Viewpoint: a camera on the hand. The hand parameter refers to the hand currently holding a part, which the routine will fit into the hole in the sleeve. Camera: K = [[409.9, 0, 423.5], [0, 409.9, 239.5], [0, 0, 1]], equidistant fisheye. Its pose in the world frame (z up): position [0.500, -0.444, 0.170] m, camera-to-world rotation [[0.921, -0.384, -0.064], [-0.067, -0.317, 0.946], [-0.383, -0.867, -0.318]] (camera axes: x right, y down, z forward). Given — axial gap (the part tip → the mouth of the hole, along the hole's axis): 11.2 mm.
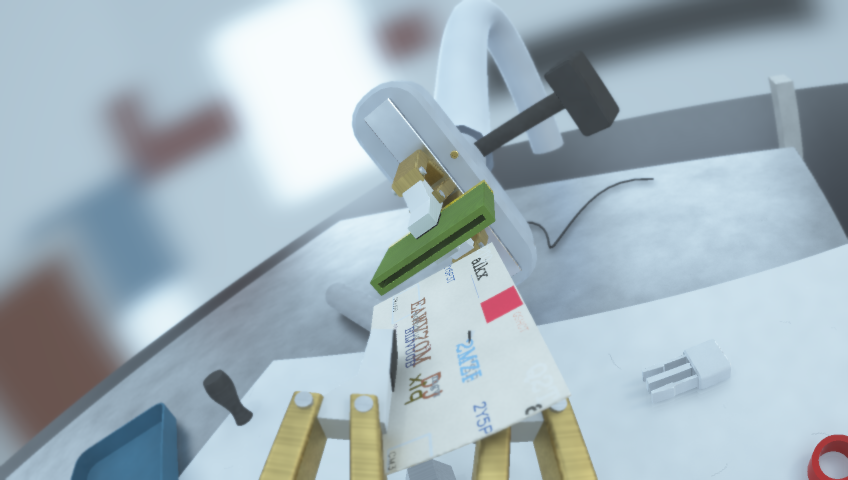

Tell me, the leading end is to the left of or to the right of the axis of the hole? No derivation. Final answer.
Right
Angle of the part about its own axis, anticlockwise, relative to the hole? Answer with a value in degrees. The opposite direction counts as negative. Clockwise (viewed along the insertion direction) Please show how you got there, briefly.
Across its leading end, its midline runs from (377, 305) to (489, 244)
Matched to the hole, that would run from (382, 311) to (484, 237)
So it's rolled about 8° clockwise
Answer: -8
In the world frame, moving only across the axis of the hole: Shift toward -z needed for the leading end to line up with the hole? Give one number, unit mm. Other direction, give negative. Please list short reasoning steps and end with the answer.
Move to the right ≈ -3.6 mm, along [0.78, -0.18, -0.60]
Move away from the viewer ≈ -3.5 mm, along [-0.58, 0.13, -0.80]
z: -3.6 × -0.6 + -3.5 × -0.8 = 5.0 mm
Answer: -5.0
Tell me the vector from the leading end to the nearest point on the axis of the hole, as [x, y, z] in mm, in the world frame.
[-0.7, 0.2, 5.0]
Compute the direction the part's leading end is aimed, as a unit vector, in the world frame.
[0.04, 1.00, 0.03]
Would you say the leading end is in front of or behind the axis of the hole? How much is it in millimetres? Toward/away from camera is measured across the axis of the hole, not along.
Behind, 3.5 mm
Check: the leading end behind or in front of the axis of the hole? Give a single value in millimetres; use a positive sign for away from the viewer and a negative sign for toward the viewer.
3.5
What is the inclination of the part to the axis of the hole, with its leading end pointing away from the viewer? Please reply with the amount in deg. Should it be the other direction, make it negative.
5
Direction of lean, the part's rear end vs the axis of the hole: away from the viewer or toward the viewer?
Toward
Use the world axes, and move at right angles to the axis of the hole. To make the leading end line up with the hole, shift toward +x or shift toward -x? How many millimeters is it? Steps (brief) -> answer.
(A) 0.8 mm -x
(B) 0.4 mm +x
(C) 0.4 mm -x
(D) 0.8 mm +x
Move to the right ≈ -3.6 mm, along [0.78, -0.18, -0.60]
Move away from the viewer ≈ -3.5 mm, along [-0.58, 0.13, -0.80]
x: -3.6 × 0.78 + -3.5 × -0.58 = -0.8 mm
Answer: A
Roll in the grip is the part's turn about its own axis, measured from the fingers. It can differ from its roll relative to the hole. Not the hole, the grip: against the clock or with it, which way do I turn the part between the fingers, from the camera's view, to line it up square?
with
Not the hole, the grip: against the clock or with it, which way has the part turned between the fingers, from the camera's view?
against
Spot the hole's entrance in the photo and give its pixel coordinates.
(429, 253)
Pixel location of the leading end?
(431, 276)
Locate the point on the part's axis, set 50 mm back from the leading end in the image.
(442, 352)
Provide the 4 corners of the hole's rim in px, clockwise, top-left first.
(377, 284), (482, 214), (486, 219), (381, 288)
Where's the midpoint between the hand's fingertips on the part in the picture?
(431, 343)
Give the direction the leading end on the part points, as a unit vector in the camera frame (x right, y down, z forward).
[-0.05, -0.36, 0.93]
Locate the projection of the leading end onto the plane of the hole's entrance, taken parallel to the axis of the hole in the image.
(435, 263)
